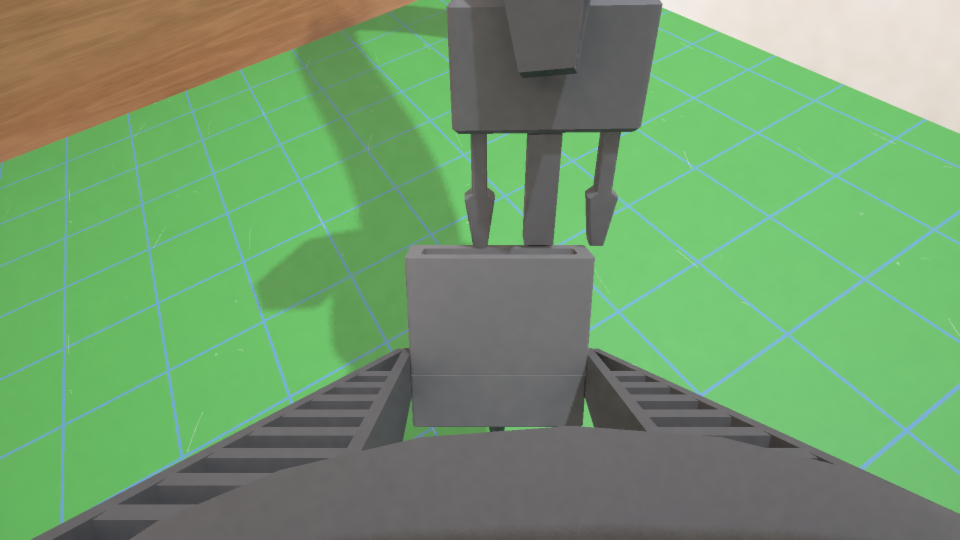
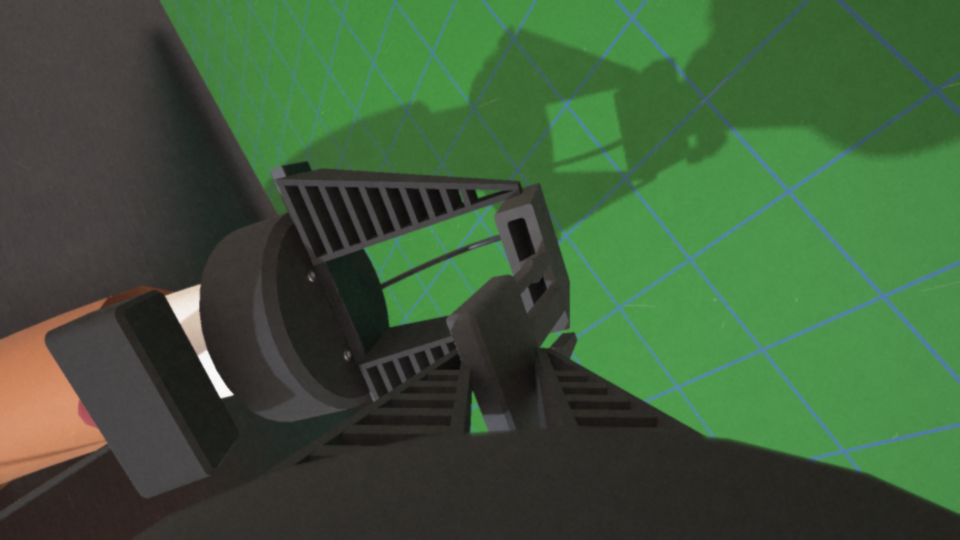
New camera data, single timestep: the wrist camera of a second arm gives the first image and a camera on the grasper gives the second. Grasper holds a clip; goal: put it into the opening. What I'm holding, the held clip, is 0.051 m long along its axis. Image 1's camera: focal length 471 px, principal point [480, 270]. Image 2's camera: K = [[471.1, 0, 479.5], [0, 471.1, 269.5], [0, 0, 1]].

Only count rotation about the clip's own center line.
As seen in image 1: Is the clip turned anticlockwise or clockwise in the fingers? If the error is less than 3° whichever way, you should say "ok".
anticlockwise

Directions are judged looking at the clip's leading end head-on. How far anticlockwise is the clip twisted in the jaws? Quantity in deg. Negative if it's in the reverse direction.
-21

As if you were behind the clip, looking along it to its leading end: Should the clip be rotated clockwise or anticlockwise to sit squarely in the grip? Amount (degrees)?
21° clockwise

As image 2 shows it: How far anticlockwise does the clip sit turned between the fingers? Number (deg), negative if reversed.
+21

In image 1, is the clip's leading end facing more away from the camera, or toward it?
away
